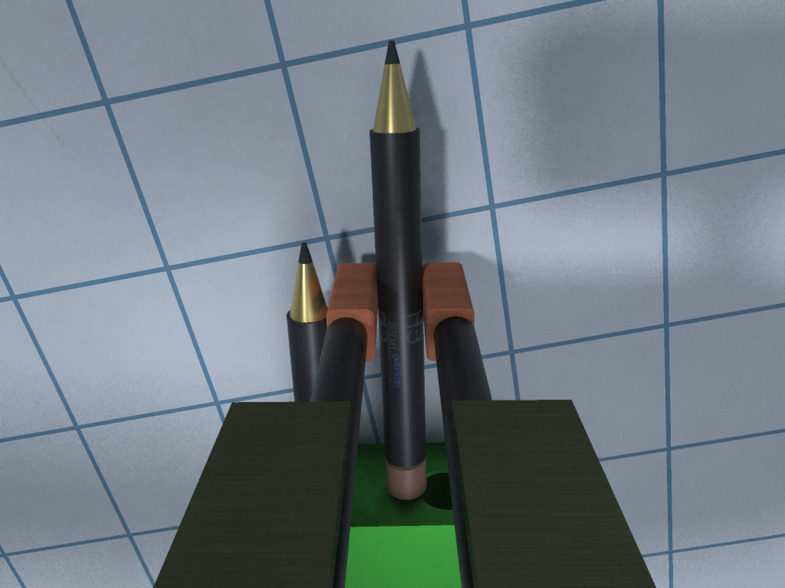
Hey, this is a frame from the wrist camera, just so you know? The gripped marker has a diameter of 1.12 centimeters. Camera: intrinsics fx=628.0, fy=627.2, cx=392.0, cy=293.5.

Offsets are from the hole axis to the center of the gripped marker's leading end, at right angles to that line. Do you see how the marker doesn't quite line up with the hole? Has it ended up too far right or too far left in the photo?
It's ended up too far left.

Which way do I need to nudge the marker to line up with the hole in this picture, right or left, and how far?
Right, 11.2 mm

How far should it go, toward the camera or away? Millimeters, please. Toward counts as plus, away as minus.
-0.9 mm

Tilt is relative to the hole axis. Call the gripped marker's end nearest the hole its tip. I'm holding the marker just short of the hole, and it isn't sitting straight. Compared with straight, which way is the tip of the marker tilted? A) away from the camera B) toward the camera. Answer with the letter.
B

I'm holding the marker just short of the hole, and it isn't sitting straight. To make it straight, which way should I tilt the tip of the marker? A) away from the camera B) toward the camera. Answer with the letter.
A

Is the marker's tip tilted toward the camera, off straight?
Yes.
